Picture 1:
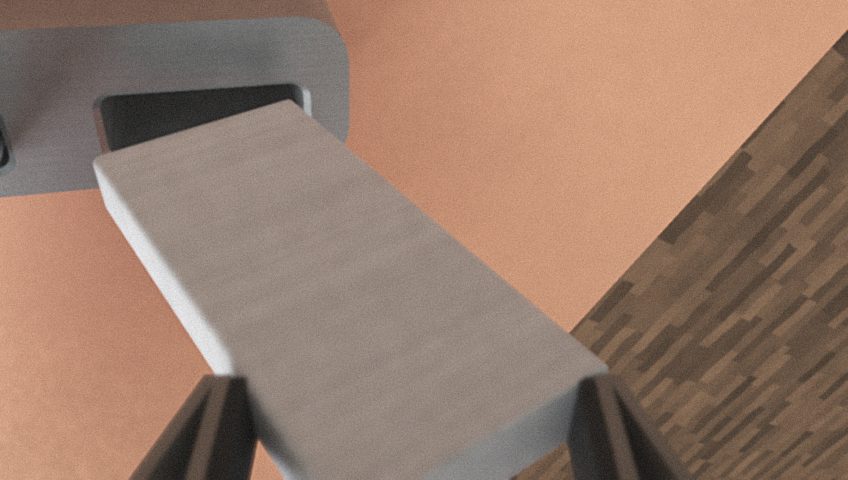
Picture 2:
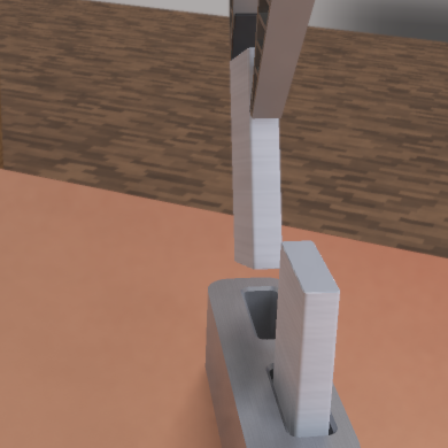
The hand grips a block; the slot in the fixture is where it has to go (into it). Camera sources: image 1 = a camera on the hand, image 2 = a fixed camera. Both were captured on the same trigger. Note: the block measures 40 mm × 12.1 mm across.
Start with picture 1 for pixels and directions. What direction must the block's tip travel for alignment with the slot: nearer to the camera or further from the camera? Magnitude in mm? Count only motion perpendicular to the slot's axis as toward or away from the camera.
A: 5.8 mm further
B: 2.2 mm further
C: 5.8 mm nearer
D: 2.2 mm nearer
A

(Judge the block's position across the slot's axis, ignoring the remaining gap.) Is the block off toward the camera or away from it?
toward

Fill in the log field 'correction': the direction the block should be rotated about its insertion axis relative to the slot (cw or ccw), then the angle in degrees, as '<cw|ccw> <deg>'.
cw 3

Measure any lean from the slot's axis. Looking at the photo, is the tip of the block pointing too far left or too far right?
It's pointing too far left.
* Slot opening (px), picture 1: x=207, y=123
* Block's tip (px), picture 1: x=203, y=152
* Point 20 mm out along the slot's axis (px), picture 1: x=211, y=171
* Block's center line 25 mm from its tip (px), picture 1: x=260, y=216
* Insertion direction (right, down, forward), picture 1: [-0.26, -0.60, 0.76]
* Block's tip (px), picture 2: x=257, y=264
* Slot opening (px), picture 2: x=268, y=311
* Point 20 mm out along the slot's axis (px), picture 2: x=270, y=268
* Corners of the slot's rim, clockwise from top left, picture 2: x=242, y=288, x=276, y=287, x=296, y=336, x=259, y=338
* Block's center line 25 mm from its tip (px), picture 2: x=255, y=204
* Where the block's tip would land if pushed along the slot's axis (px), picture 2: x=255, y=313
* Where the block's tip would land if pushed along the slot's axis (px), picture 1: x=199, y=99

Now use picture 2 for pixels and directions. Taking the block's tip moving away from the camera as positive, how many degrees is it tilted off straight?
-20°

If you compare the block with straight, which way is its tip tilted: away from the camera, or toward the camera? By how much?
Toward the camera, 20 degrees
